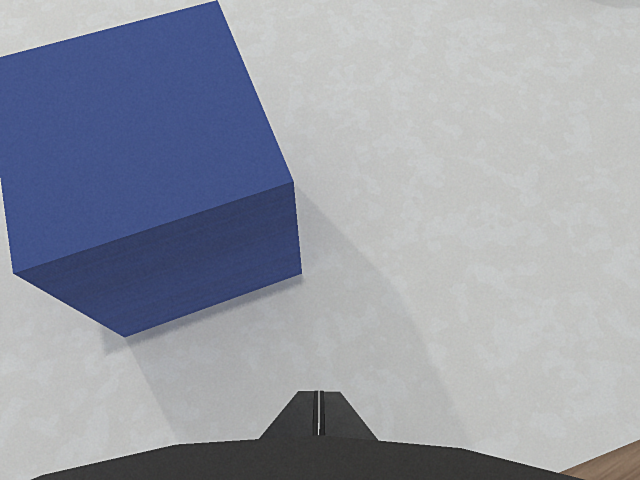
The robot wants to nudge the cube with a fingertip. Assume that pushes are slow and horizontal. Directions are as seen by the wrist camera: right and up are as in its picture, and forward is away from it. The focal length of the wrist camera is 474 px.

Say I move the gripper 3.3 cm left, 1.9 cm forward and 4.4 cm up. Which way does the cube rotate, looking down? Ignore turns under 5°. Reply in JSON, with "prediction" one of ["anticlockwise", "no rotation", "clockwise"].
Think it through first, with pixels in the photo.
The push goes from (319, 402) to (177, 188).
In the photo, it goes mostly up.
The center of mass is at (167, 183). Projected to the push's height, it's at (137, 131).
The push's line passes through the center of mass.
Pushing up, through the center of mass, slides it with almost no turn.
Answer: {"prediction": "no rotation"}

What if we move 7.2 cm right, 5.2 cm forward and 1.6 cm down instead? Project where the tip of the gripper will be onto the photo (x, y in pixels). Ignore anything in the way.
(556, 396)

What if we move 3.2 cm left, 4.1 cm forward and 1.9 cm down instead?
(203, 419)

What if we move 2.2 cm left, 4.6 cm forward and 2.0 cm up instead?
(245, 279)

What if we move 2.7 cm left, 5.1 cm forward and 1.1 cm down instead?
(228, 380)
